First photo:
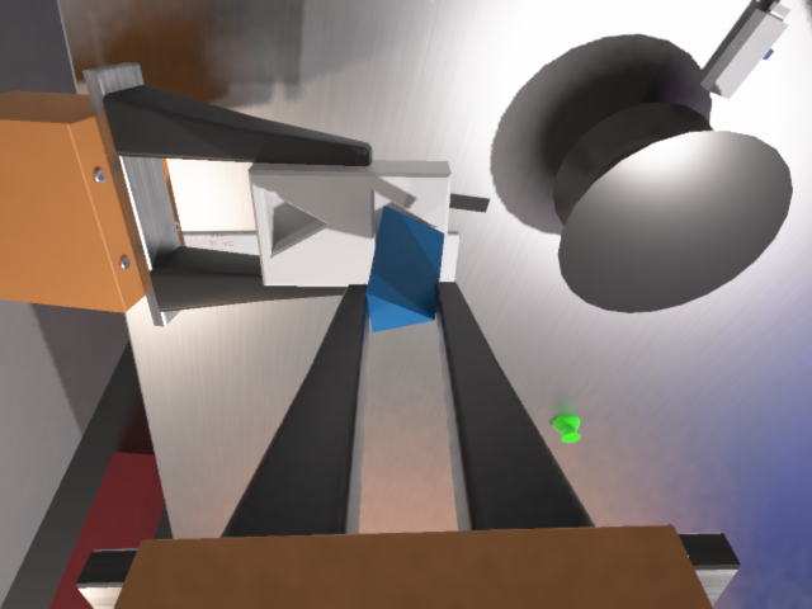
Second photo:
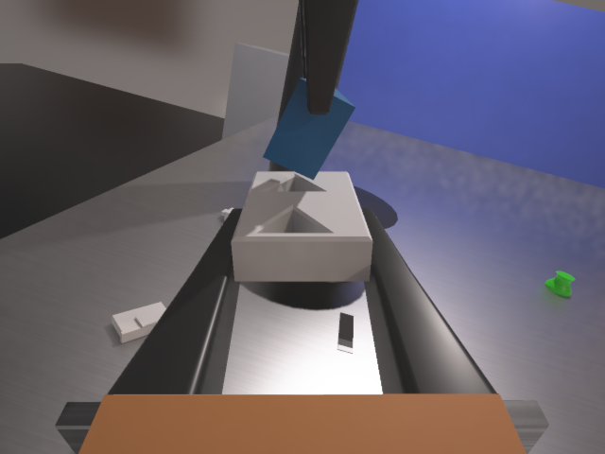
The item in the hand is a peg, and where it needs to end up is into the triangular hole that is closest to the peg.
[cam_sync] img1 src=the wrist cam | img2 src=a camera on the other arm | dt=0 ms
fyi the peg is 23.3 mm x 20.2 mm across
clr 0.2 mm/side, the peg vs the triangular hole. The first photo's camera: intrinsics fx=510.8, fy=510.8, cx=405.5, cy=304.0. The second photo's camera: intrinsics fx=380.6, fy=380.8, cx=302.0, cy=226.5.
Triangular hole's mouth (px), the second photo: [293, 184]

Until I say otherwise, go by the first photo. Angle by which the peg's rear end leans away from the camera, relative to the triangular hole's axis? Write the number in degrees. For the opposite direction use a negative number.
27

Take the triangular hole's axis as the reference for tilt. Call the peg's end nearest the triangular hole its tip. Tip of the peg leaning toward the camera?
Yes
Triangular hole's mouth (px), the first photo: [393, 225]
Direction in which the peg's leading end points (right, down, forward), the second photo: [-0.45, 0.74, 0.51]
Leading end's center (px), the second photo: [289, 162]

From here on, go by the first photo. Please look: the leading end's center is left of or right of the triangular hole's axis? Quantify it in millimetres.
Right, 4 mm

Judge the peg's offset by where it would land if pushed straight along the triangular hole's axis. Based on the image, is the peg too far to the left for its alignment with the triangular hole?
No
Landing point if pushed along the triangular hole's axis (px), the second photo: [289, 181]
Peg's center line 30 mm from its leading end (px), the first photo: [393, 304]
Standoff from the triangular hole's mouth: 9 mm
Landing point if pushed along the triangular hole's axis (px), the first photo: [404, 220]

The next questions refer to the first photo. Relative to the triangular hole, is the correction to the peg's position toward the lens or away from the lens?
Away from the lens
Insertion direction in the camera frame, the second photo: [0.00, 0.90, 0.44]
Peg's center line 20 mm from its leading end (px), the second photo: [310, 120]
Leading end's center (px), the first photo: [405, 230]

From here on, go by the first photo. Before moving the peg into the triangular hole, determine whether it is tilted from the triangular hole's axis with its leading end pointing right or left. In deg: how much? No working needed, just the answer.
Right, 9°

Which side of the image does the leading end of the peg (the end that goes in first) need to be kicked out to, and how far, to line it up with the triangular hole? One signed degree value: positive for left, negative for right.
9°
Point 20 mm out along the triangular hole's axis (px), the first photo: [393, 249]
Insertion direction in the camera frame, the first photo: [-0.02, -0.52, 0.85]
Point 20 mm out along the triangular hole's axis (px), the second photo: [293, 137]
